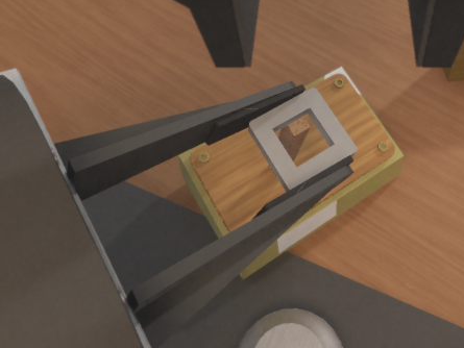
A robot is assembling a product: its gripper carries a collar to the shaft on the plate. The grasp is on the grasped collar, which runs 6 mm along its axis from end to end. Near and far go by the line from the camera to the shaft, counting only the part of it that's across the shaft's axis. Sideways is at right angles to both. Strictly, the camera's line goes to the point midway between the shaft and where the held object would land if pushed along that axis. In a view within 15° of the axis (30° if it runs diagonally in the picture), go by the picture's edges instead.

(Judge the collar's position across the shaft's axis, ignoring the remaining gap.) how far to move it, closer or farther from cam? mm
farther, 6.0 mm
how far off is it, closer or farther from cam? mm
closer, 6.0 mm
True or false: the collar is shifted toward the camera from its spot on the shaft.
True
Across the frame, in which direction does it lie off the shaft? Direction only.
right
